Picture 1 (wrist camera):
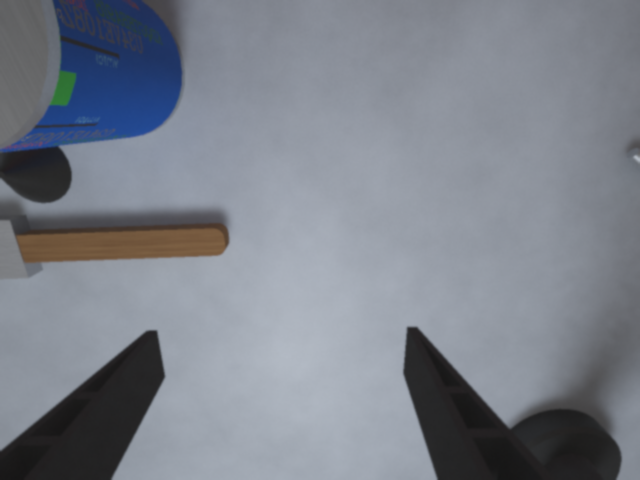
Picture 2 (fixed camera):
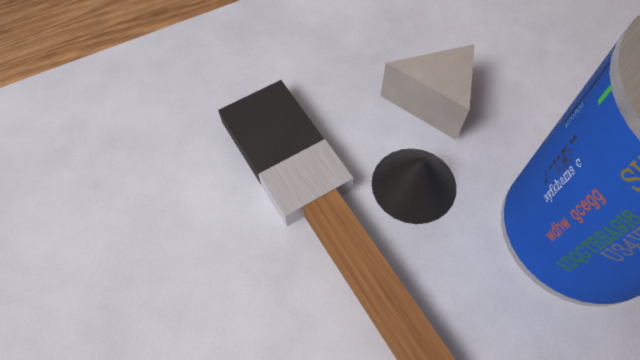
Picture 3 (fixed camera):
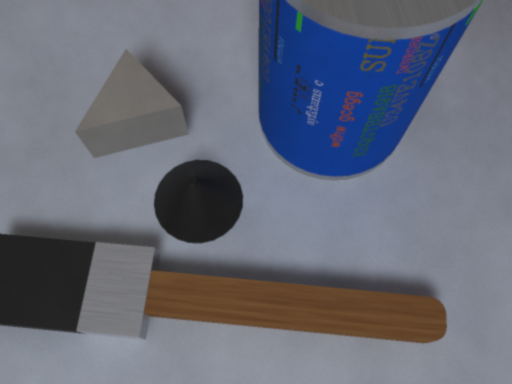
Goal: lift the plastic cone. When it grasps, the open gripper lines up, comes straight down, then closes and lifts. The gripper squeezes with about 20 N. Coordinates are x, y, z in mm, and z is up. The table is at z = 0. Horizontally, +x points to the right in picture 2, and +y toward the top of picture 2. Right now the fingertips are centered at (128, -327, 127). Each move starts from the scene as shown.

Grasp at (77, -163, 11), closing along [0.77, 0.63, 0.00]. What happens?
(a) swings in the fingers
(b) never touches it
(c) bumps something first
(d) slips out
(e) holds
c

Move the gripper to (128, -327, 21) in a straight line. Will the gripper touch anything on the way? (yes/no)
no
